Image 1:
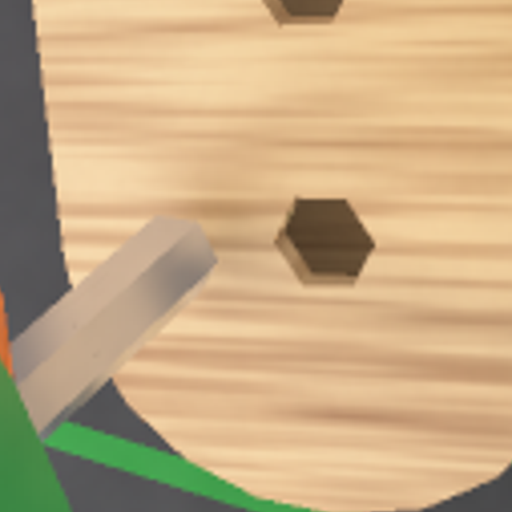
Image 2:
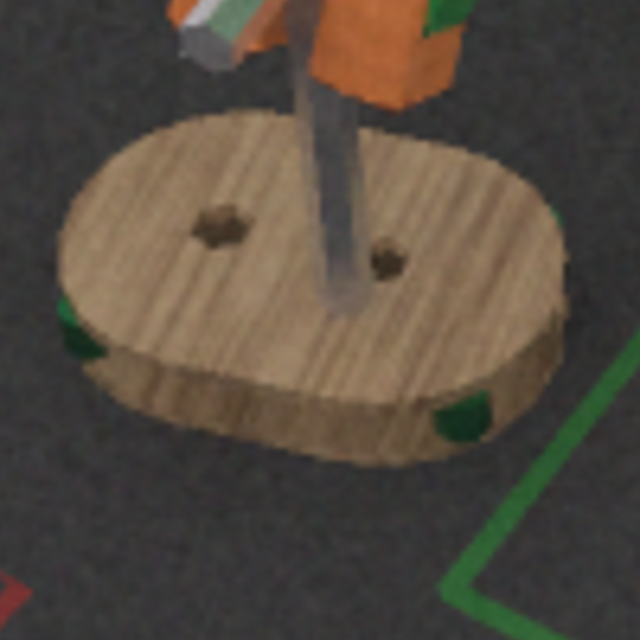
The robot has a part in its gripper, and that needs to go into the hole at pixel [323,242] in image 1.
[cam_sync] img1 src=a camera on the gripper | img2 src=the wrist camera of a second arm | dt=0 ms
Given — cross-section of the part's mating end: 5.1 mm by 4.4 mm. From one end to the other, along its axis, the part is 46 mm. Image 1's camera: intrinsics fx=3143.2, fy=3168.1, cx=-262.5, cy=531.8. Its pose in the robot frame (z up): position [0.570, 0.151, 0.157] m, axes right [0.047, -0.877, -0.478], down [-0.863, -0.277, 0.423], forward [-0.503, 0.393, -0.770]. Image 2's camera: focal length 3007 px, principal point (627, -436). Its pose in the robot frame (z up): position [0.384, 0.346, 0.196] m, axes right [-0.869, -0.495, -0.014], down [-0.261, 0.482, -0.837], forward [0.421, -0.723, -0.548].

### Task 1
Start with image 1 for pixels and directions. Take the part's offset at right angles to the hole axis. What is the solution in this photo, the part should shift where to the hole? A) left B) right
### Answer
B

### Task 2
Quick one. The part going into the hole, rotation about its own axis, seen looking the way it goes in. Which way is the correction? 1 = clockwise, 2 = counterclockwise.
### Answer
2

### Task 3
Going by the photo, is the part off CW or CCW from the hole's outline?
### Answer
It's off 7° CW.

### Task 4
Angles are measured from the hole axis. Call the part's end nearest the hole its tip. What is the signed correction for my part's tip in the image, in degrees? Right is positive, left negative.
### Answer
-2°

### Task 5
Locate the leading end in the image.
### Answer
(179, 253)

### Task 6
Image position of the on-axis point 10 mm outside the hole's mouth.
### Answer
(260, 310)

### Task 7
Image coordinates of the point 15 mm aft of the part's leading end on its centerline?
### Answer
(62, 359)

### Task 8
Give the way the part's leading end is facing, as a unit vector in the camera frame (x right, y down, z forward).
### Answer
[0.51, -0.43, 0.74]

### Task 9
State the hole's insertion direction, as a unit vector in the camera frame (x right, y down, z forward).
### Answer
[0.48, -0.42, 0.77]

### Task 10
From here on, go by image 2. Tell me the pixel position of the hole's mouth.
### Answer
(379, 259)

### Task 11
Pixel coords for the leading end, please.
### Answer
(345, 300)

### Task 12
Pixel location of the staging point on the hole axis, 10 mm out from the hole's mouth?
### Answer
(372, 177)

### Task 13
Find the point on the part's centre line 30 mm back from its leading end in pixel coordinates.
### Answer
(320, 47)

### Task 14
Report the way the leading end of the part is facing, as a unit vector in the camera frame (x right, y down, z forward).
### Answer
[0.01, 0.81, 0.58]

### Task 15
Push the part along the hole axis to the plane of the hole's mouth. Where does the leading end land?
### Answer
(347, 321)

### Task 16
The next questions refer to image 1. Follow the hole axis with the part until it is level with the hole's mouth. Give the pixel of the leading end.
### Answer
(196, 236)

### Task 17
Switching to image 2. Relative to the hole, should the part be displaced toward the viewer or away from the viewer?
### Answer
Away from the viewer
